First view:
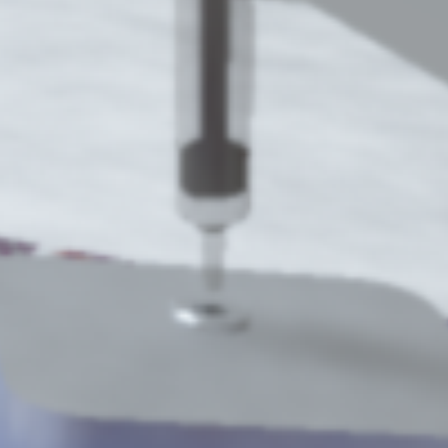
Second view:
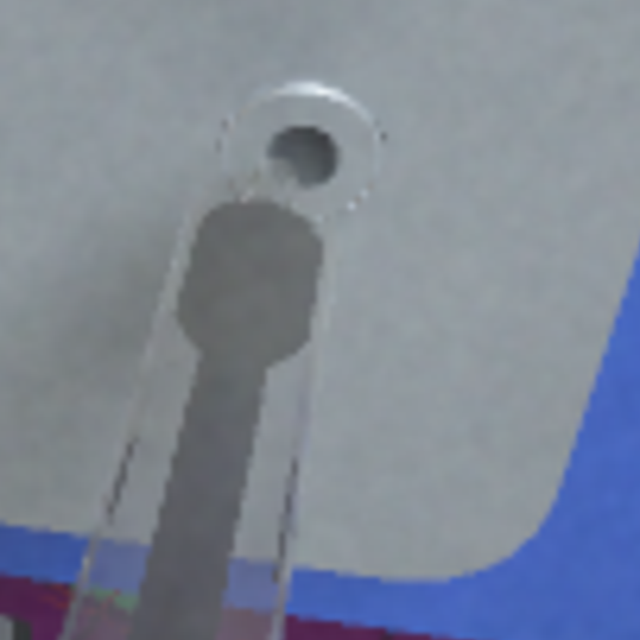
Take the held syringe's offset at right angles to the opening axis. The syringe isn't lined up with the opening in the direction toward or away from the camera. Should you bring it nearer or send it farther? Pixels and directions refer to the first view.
Farther
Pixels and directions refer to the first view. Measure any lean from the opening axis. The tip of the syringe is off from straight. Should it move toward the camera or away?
toward
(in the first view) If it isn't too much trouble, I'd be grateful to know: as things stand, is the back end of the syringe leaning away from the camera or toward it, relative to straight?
Toward
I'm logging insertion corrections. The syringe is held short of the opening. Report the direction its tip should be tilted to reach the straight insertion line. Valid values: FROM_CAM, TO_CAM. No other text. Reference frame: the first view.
TO_CAM
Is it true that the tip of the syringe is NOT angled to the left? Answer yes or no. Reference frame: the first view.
yes
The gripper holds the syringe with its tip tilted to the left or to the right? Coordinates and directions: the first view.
The tip is tilted to the right.
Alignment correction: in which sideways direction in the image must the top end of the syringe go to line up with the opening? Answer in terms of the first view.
Right
